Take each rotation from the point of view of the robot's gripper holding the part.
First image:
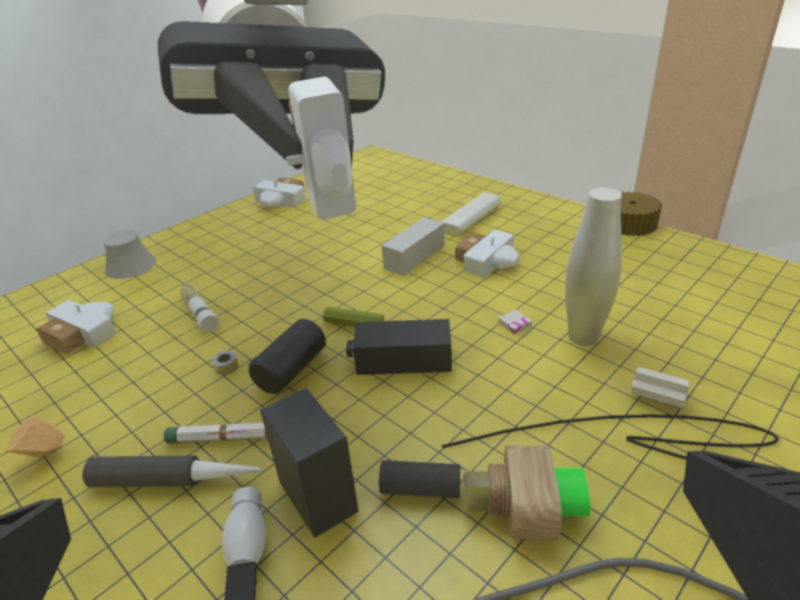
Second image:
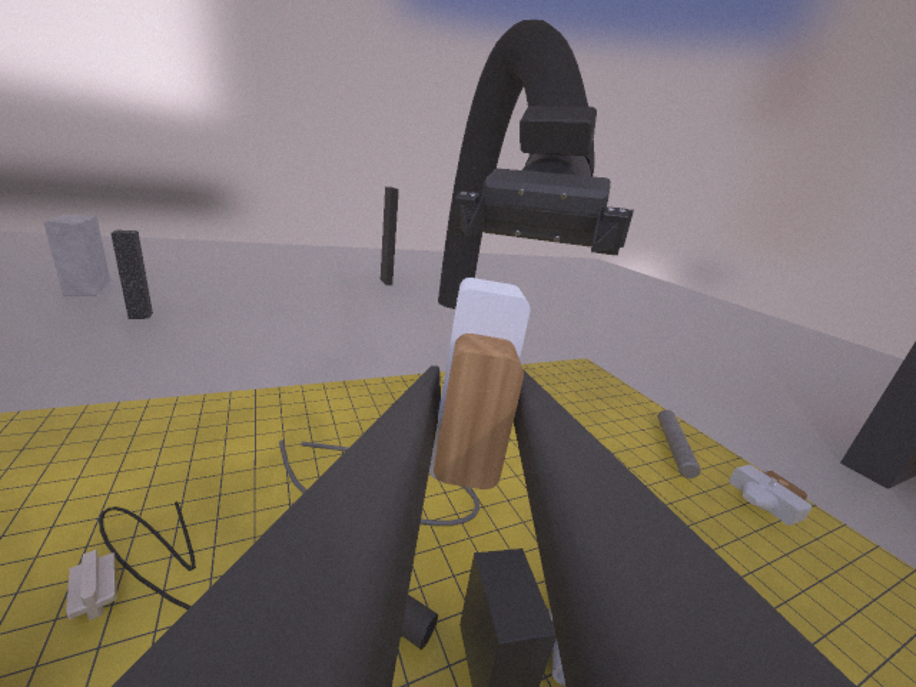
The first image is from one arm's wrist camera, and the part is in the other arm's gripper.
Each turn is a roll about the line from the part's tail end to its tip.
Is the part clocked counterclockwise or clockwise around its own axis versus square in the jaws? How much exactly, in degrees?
Clockwise, 11°
